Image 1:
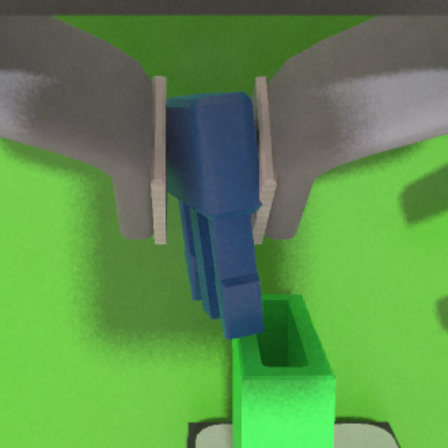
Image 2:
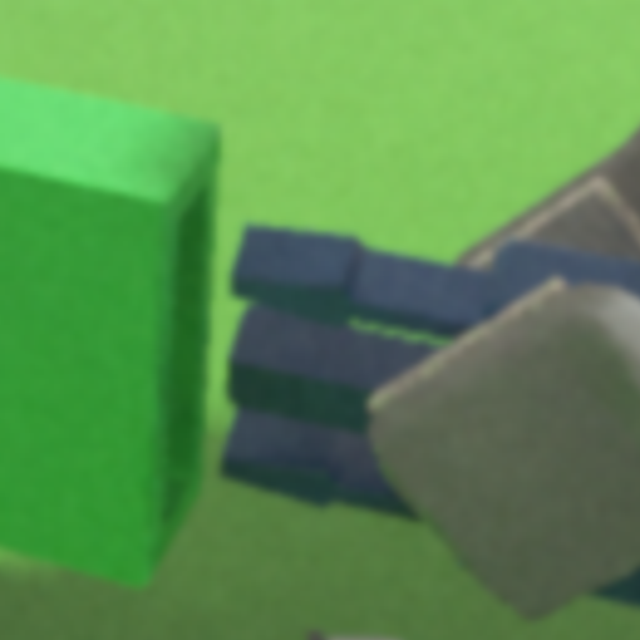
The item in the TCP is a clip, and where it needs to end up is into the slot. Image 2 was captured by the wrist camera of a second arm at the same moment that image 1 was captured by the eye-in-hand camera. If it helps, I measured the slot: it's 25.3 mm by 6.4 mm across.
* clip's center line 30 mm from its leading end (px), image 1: (200, 123)
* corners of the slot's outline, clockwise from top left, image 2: (208, 178), (192, 481), (162, 532), (177, 219)
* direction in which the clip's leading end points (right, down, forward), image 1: [0.14, 0.97, 0.22]
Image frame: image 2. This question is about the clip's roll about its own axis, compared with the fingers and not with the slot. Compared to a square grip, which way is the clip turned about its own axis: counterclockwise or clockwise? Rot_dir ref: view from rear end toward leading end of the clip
counterclockwise
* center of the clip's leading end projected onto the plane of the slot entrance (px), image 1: (224, 319)
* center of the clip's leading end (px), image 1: (224, 313)
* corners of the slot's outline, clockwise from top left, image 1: (249, 300), (287, 299), (310, 366), (262, 367)
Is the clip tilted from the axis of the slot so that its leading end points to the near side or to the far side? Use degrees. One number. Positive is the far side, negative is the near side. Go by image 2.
-7
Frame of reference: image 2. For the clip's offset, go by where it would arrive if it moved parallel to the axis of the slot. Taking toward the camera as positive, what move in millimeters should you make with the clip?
8.7 mm
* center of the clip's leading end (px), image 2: (232, 353)
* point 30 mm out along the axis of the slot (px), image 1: (279, 132)
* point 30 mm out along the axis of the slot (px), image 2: (608, 460)
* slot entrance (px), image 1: (276, 329)
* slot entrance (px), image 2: (185, 356)
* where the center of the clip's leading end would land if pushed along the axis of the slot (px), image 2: (218, 349)
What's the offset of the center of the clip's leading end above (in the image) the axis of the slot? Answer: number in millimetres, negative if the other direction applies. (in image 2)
1.0
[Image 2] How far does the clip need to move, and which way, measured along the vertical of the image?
1.0 mm toward the bottom
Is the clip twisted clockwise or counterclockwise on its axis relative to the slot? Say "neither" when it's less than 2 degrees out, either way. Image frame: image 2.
counterclockwise
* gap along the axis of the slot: 1.1 mm
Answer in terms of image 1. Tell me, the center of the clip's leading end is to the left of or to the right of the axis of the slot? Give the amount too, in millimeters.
left, 8.0 mm
